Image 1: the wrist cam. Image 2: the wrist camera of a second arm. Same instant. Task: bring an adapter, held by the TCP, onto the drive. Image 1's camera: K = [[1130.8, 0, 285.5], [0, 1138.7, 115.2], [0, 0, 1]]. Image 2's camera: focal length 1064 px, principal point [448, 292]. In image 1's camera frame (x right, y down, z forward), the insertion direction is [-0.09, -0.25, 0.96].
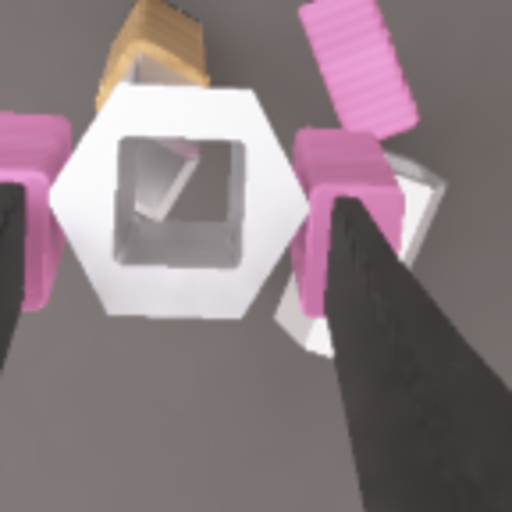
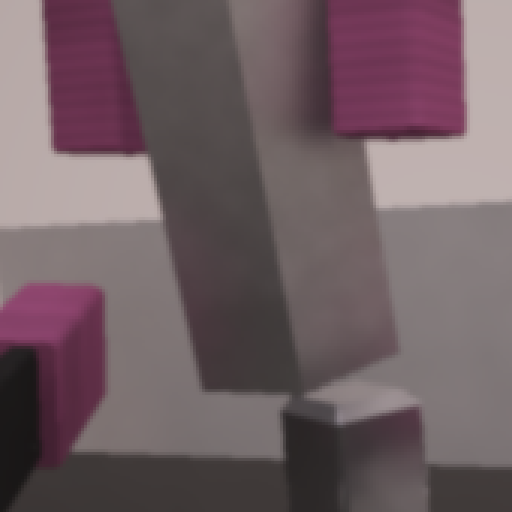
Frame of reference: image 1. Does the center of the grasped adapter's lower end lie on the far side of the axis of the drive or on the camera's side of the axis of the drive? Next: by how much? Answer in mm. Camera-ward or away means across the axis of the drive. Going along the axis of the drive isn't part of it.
Camera's side, 1.3 mm
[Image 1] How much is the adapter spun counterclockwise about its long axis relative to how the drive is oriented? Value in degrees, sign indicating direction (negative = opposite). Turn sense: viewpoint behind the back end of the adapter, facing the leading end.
28
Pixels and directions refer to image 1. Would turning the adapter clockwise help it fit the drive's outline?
Yes.
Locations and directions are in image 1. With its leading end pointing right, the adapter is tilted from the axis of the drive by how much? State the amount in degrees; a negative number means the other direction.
1
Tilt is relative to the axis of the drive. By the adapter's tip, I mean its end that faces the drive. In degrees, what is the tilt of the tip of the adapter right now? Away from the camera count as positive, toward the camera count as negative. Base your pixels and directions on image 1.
+14°
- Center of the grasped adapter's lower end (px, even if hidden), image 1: [183, 174]
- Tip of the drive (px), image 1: [144, 170]
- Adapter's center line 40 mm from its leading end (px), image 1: [180, 197]
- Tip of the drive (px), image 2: [349, 392]
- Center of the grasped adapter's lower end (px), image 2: [299, 351]
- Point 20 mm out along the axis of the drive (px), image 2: [336, 226]
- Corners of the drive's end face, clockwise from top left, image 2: [288, 395], [358, 379], [410, 389], [338, 406]
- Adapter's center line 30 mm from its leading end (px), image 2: [251, 105]
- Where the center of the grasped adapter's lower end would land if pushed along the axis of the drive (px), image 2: [302, 393]
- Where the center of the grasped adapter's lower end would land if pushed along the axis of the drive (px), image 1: [183, 163]
